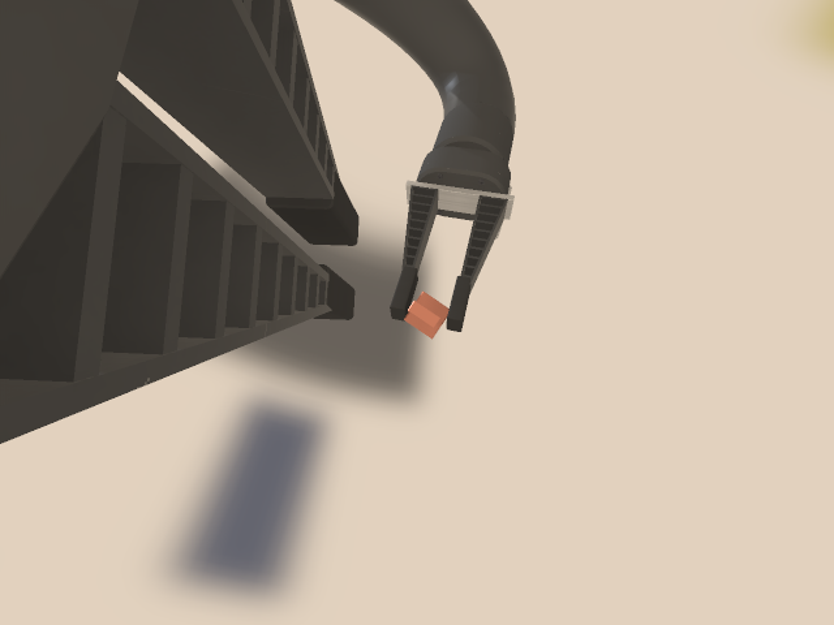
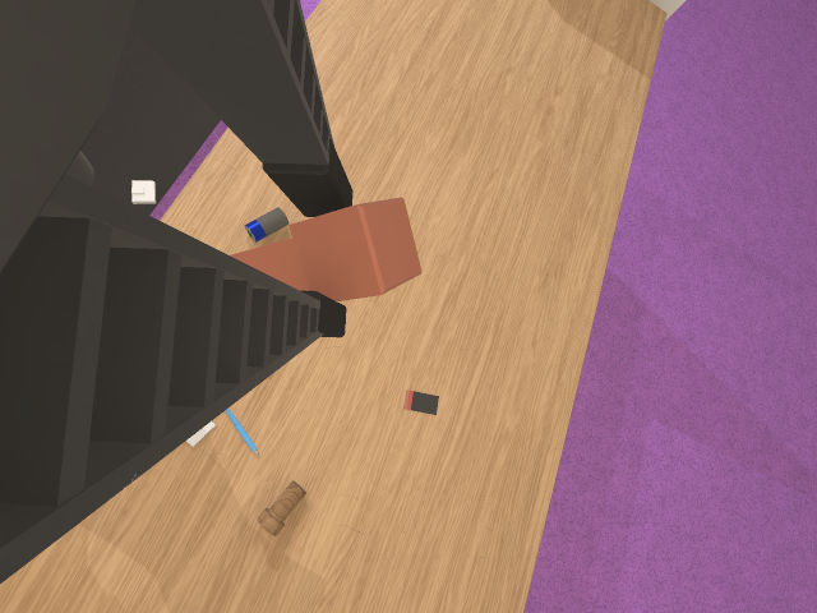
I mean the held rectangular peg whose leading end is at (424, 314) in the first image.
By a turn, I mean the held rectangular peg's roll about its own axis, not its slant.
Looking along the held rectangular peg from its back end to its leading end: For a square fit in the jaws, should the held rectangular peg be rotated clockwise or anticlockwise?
clockwise
